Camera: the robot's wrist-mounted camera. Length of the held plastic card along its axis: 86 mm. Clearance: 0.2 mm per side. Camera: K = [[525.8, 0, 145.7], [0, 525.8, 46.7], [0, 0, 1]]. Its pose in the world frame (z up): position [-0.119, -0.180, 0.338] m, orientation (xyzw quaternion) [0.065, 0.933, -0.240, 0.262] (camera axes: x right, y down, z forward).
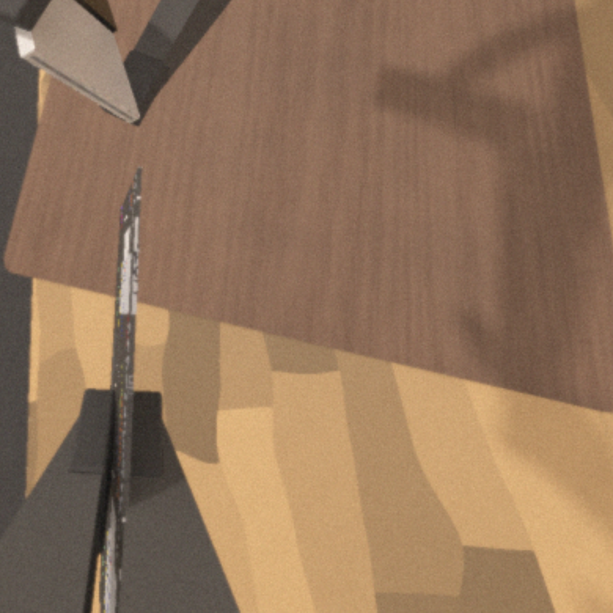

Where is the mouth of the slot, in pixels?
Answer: (89, 92)

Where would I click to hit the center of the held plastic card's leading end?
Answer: (129, 192)

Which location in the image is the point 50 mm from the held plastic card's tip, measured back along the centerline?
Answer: (117, 427)

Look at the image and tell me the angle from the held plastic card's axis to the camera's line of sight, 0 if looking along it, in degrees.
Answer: 79°

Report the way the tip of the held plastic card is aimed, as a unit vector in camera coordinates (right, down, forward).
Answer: [0.04, -0.89, 0.45]

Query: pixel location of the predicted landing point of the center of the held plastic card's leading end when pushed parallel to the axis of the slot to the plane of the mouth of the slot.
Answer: (101, 93)

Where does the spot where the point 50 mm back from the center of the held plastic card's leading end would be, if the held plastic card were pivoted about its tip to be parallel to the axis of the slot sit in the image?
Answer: (193, 419)

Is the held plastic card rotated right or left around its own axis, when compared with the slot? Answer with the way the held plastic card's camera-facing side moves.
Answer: Right

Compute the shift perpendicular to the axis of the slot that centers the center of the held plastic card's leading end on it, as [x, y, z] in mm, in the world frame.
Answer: [1.5, 0.7, 3.5]

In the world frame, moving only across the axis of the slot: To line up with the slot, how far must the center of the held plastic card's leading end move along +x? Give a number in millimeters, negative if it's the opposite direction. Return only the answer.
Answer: 1.5

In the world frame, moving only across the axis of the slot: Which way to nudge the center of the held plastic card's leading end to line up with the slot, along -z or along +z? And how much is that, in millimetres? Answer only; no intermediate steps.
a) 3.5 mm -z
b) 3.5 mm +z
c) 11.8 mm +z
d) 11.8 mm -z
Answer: b

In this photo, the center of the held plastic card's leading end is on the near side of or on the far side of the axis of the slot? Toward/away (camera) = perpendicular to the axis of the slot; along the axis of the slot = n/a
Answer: Far side

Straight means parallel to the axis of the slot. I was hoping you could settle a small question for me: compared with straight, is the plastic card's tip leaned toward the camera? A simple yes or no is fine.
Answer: Yes

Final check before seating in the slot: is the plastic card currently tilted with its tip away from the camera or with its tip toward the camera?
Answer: It is tilted with its tip 7° toward the camera.

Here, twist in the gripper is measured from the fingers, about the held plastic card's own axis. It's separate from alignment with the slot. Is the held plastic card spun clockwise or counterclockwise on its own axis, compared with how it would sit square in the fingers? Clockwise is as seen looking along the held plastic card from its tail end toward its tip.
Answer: Clockwise

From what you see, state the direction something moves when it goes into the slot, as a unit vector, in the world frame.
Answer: [0.29, -0.95, 0.07]
